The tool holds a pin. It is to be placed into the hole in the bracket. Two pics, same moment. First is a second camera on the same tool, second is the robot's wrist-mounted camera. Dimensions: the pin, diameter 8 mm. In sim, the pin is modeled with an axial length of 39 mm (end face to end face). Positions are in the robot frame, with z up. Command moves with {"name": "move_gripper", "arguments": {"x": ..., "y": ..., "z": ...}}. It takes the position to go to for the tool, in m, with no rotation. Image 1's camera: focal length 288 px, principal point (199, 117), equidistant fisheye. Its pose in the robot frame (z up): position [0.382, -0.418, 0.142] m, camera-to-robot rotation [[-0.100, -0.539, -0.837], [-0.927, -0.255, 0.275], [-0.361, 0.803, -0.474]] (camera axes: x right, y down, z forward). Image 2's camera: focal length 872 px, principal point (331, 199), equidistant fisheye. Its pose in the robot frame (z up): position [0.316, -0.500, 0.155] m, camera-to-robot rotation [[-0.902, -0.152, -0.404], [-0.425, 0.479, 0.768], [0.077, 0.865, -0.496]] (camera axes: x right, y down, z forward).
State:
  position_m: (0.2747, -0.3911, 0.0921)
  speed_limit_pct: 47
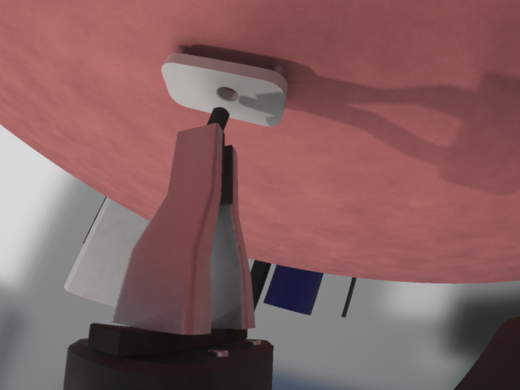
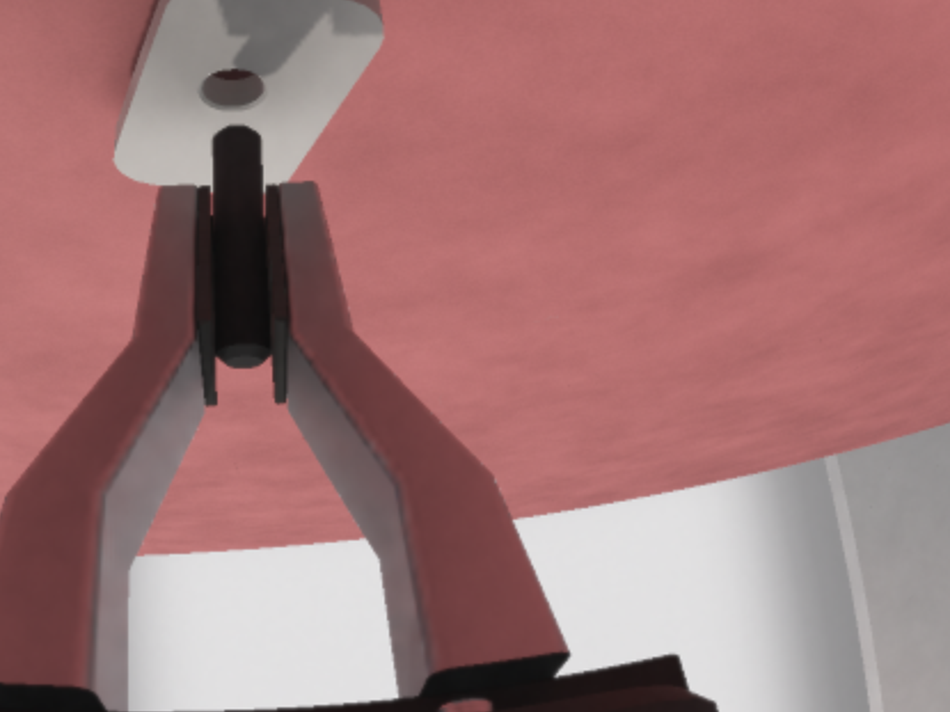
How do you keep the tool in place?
{"name": "move_gripper", "arguments": {"x": 0.2747, "y": -0.3911, "z": 0.0921}}
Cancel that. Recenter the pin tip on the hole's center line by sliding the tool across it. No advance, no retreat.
{"name": "move_gripper", "arguments": {"x": 0.2751, "y": -0.3910, "z": 0.0921}}
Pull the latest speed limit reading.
47%
